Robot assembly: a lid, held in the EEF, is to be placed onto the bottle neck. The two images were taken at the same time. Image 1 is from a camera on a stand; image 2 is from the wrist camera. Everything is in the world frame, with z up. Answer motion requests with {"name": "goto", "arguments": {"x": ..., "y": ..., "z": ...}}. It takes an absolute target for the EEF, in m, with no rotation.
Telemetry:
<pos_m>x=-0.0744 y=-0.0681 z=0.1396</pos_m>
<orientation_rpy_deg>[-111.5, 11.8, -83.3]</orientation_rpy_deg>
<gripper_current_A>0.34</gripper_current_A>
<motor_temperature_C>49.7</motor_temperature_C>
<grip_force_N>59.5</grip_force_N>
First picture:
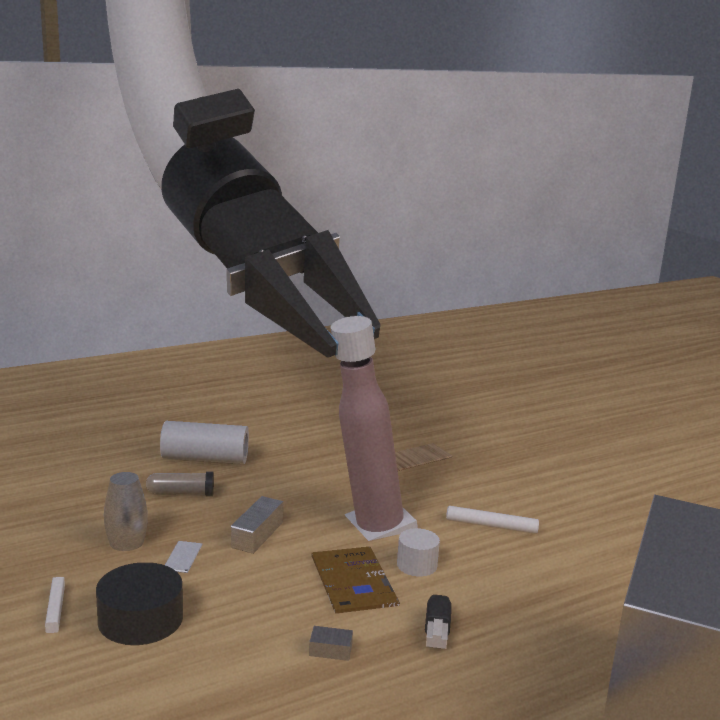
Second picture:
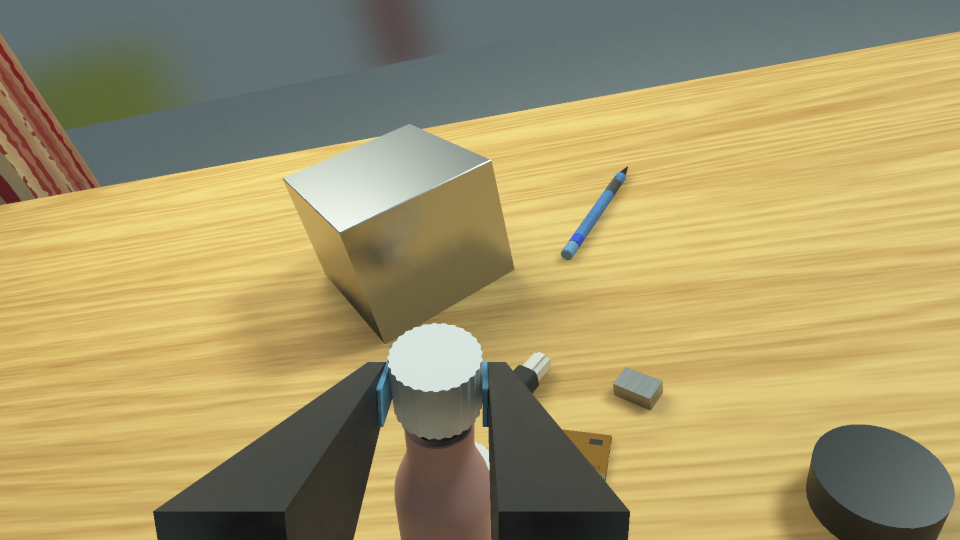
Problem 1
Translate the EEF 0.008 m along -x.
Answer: {"name": "goto", "arguments": {"x": -0.0824, "y": -0.0681, "z": 0.1396}}

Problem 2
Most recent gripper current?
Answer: 0.34 A
